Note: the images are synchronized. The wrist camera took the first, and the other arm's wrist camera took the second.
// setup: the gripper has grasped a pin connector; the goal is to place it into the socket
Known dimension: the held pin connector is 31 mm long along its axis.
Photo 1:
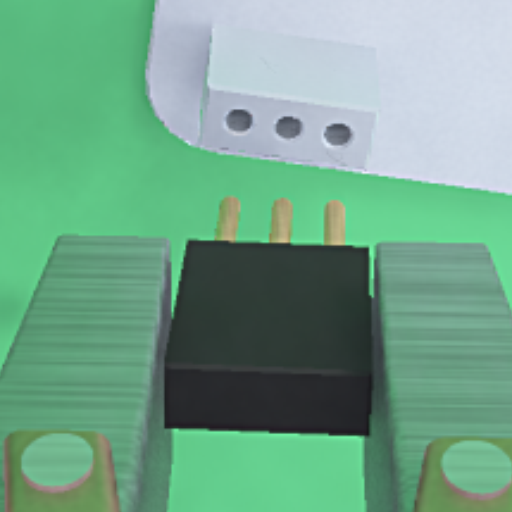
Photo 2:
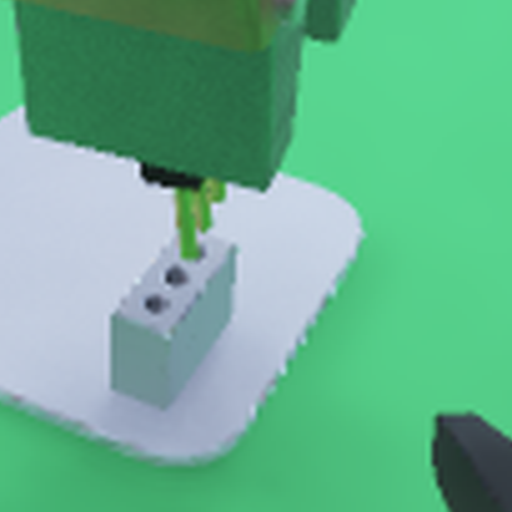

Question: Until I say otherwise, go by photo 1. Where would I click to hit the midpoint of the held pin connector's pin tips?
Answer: (282, 207)

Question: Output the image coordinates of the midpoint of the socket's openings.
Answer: (288, 129)

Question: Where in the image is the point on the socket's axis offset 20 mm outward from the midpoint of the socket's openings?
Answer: (287, 252)

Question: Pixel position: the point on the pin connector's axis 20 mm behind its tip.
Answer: (273, 324)

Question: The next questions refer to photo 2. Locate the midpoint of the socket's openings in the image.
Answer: (176, 276)

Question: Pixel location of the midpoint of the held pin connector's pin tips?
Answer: (204, 226)

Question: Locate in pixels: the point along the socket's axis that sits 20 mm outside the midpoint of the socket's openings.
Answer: (182, 137)

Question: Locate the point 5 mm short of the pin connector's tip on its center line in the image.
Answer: (200, 191)

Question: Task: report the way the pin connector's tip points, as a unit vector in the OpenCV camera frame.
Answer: [0.07, 0.74, 0.67]

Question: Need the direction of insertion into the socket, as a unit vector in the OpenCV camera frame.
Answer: [-0.06, 0.73, 0.68]

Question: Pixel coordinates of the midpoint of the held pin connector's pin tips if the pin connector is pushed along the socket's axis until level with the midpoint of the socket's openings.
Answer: (200, 285)

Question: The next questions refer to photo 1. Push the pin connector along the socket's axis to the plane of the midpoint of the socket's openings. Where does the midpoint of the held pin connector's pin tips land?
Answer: (283, 154)

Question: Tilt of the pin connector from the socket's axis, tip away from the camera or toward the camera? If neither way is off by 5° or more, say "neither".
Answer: Away

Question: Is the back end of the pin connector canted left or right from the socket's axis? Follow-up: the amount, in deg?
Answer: Left, 2°

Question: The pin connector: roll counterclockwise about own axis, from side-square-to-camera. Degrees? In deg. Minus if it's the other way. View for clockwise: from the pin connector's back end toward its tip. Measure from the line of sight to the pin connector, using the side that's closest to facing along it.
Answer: 3

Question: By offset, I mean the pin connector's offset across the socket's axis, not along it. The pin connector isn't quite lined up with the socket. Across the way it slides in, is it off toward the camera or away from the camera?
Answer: away

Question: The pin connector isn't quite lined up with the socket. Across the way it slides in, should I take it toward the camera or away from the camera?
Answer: toward

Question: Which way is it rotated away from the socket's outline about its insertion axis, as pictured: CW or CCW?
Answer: CCW

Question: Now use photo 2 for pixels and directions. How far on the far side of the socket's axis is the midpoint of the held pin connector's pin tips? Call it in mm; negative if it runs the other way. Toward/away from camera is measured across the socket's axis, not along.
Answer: -1.3

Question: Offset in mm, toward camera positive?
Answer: 1.3 mm
